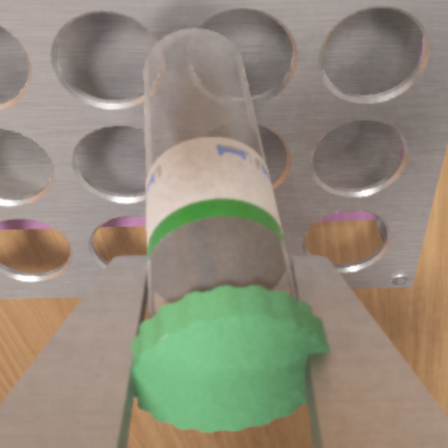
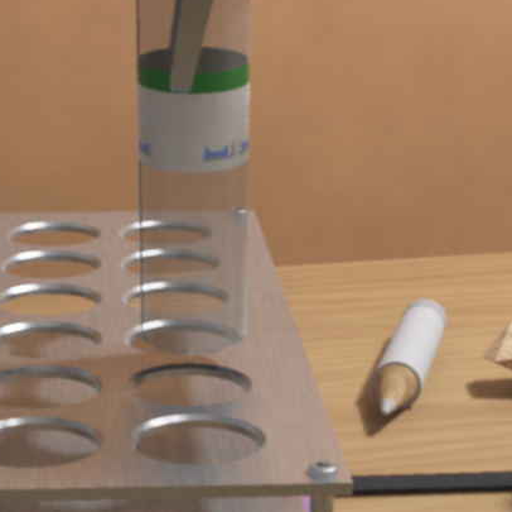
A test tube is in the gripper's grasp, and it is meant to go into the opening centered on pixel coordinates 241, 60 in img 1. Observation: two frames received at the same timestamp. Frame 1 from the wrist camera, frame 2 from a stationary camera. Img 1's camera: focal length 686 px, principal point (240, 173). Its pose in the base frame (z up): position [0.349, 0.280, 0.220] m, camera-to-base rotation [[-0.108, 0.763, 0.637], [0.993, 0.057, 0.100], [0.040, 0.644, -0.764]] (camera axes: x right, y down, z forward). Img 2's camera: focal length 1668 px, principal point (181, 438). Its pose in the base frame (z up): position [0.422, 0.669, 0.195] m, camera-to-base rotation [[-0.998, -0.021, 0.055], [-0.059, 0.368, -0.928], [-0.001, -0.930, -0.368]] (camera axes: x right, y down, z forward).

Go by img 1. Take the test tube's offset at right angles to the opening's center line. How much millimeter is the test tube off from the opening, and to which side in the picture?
12.6 mm to the left
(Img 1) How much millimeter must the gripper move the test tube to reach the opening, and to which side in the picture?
12.6 mm to the right
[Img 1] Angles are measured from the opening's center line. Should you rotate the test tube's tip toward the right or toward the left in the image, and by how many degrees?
Toward the right, 4°
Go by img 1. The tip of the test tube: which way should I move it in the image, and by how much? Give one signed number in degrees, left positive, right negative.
-4°
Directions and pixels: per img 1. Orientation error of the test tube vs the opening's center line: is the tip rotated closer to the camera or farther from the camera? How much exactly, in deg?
0°
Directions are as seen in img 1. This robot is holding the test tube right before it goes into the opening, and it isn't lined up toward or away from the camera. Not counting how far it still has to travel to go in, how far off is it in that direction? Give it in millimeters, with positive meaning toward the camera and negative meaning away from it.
+1.7 mm
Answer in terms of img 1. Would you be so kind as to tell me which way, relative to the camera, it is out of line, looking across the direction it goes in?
Toward the camera
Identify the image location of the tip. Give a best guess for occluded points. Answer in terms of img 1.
(193, 71)
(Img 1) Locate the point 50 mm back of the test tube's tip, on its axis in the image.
(210, 203)
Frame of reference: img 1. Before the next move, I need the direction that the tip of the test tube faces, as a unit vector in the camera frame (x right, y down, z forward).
[-0.12, -0.64, 0.76]
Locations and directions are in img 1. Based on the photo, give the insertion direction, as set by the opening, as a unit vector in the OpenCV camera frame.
[-0.04, -0.64, 0.76]
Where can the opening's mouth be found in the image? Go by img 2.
(189, 383)
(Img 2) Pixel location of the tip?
(193, 335)
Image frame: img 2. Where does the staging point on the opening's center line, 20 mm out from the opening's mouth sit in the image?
(189, 302)
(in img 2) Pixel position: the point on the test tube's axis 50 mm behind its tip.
(193, 133)
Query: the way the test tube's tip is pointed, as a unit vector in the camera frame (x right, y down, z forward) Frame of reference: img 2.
[0.00, 0.90, 0.44]
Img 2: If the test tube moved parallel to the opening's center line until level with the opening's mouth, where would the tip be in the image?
(193, 366)
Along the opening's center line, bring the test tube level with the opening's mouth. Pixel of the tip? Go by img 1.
(194, 55)
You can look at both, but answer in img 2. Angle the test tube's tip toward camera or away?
toward
